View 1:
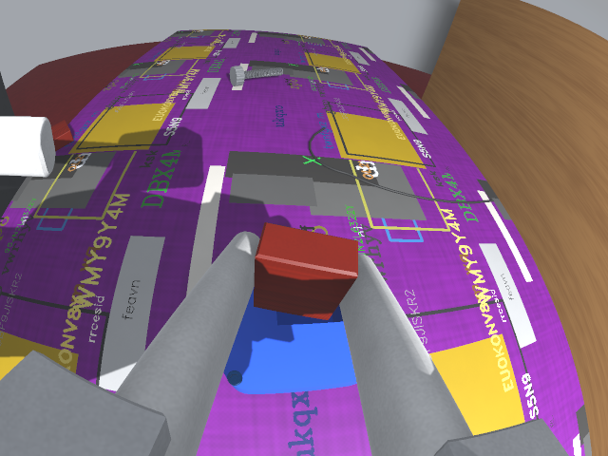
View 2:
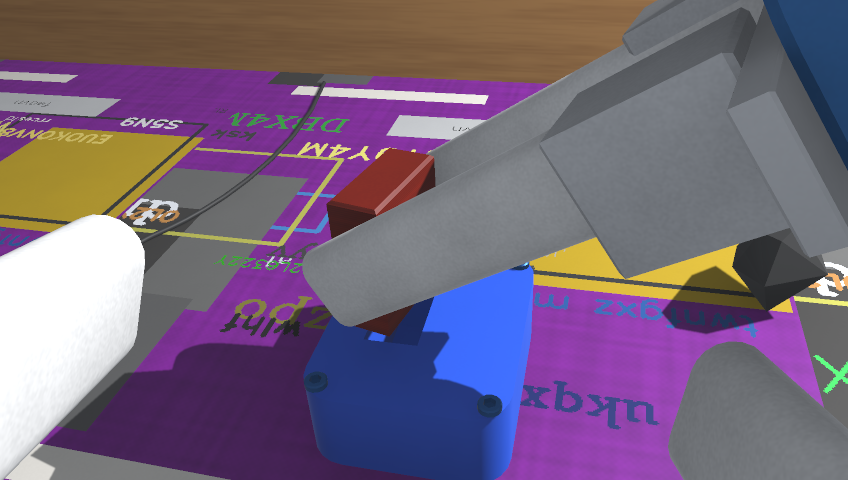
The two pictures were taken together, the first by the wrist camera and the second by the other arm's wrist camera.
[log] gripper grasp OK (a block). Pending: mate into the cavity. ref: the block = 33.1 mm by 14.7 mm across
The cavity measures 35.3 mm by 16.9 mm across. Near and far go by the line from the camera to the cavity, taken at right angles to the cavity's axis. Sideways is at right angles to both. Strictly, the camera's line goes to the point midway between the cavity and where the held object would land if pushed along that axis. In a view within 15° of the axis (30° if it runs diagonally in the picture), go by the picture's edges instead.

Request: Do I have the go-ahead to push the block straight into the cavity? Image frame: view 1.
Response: No. Twist the block 13° anticlockwise, as seen from its top. Move the block 10 mm to the right and 6 mm away from the viewer. Then slide it straight in.
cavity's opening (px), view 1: (311, 307)
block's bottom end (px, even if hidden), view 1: (293, 299)
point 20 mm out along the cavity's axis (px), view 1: (320, 290)
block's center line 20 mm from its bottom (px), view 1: (299, 278)
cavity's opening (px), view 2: (404, 305)
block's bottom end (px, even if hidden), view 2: (394, 298)
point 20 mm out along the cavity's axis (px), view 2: (400, 255)
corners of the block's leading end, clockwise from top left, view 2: (400, 265), (436, 274), (388, 336), (349, 324)
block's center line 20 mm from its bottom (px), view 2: (389, 243)
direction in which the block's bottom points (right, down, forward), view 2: [0.06, 0.83, 0.56]
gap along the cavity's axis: 12 mm
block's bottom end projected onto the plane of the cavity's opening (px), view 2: (397, 328)
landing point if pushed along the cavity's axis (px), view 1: (289, 309)
